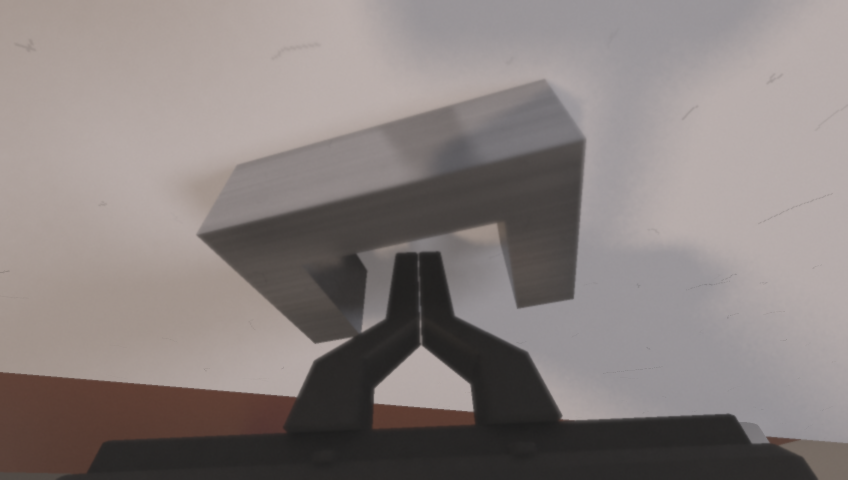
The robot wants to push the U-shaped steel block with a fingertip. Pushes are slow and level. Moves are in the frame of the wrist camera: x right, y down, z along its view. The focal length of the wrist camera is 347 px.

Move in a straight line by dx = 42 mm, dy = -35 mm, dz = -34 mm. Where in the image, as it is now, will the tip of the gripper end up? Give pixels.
(635, 102)

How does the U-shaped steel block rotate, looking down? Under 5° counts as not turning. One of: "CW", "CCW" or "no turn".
CCW
